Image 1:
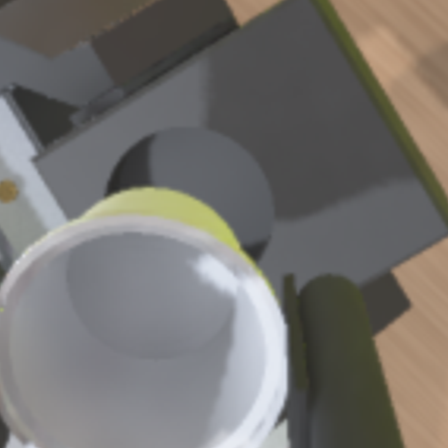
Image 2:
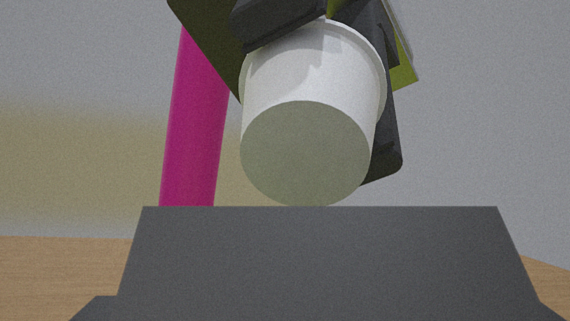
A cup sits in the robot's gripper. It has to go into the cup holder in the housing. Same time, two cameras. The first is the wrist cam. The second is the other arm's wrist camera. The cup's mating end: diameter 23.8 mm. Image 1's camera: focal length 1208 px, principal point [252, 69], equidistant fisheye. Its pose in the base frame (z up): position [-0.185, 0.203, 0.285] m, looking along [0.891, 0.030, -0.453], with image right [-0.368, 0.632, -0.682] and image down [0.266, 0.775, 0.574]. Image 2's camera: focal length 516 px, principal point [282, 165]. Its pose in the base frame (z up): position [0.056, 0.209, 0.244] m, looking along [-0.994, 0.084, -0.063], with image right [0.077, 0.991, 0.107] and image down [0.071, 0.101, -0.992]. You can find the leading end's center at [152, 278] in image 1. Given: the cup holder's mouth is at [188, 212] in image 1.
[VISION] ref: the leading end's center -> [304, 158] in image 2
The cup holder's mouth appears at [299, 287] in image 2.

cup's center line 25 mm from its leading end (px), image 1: [137, 354]
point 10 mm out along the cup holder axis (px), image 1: [177, 228]
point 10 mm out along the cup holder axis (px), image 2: [298, 235]
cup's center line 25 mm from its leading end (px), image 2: [311, 94]
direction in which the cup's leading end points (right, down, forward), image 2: [-0.10, 0.58, -0.81]
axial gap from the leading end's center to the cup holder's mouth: 27.8 mm
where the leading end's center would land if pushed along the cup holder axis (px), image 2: [310, 282]
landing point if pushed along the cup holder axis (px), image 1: [186, 224]
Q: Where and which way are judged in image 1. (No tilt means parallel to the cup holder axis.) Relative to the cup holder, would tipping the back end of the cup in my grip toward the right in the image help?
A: No
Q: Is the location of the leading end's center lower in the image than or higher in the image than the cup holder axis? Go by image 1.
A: lower
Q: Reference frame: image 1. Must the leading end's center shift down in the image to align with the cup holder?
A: no
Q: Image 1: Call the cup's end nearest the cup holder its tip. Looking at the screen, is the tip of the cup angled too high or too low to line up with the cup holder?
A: Too high
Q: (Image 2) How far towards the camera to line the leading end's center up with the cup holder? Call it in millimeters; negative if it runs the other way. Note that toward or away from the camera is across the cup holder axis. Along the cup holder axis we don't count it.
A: -1.2
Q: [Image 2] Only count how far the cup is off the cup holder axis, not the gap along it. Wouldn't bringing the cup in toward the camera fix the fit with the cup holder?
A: No
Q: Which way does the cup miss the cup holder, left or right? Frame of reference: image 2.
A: right
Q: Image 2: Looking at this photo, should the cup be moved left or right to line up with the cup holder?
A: It should be moved left.
